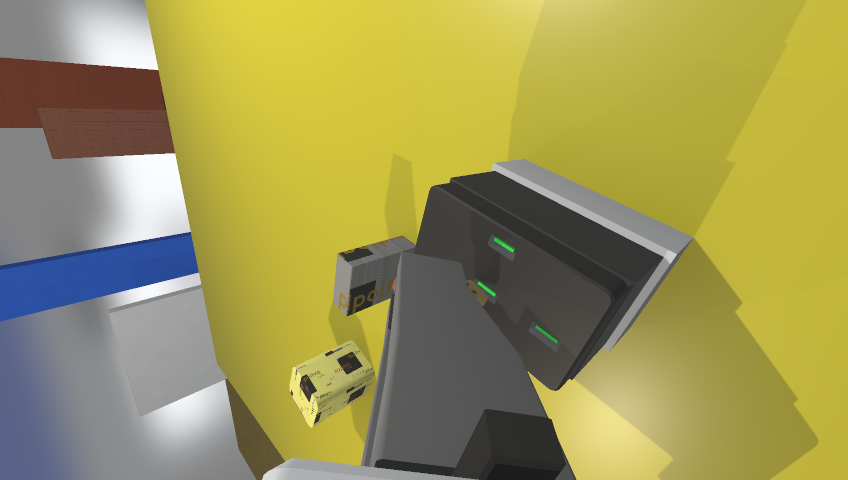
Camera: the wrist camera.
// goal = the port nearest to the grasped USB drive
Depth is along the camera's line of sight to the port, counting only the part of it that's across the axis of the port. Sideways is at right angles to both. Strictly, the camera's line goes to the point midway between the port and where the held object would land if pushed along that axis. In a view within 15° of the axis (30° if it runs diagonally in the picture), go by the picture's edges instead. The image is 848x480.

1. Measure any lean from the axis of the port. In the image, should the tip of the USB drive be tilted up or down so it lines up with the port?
up
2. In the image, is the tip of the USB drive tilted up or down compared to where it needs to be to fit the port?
down
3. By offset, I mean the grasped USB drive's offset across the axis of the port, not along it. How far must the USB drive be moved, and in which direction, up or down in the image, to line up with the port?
1 mm down
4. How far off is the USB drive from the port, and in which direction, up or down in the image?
1 mm up
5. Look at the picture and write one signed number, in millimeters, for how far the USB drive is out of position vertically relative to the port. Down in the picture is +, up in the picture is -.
-1 mm
